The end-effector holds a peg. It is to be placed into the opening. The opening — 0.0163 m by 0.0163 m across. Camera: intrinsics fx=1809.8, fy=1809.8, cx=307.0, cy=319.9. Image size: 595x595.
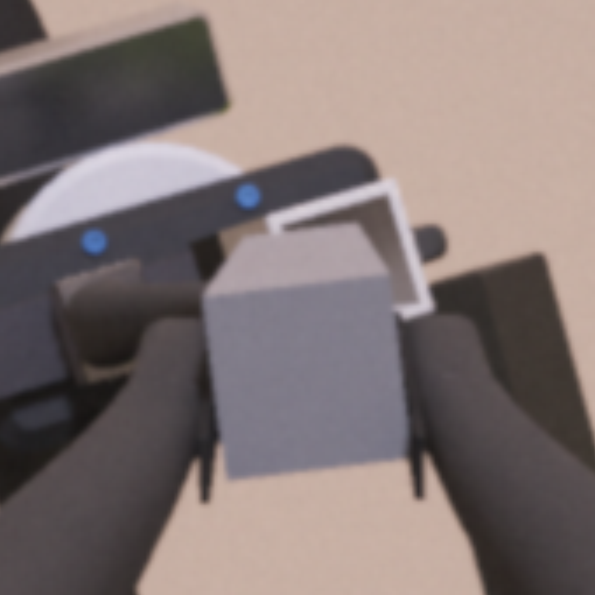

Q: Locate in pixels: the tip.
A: (307, 286)

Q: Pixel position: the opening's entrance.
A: (351, 264)

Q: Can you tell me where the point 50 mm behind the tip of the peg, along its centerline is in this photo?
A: (307, 322)

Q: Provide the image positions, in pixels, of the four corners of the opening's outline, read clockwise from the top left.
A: (279, 224), (388, 192), (421, 303), (313, 337)

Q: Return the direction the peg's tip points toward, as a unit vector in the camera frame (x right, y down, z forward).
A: [0.00, -0.10, 1.00]

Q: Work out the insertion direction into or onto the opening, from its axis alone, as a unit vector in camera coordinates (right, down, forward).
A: [-0.23, 0.01, 0.97]

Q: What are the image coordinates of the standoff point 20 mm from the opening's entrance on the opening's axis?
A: (390, 257)

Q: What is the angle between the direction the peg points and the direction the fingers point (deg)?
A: 10 degrees

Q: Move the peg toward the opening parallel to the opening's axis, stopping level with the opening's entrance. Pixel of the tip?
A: (294, 287)

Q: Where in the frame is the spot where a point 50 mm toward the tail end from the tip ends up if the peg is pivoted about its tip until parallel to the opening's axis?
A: (414, 271)

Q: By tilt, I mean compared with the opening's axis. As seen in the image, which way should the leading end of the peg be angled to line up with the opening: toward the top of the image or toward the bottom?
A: bottom

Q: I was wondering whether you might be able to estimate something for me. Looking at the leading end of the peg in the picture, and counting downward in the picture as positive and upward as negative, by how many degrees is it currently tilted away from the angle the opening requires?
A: -6°

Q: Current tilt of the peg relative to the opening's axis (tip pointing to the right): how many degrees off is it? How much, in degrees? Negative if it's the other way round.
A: 13

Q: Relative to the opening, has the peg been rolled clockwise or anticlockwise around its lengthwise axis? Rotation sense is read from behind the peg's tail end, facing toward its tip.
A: Clockwise

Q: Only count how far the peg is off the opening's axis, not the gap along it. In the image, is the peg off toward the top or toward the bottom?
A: Bottom

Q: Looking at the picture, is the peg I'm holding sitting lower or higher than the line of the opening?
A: lower

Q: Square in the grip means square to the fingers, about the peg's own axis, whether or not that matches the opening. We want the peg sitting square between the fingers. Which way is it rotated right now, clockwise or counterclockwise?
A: Right now it's rotated counterclockwise, by 6°.
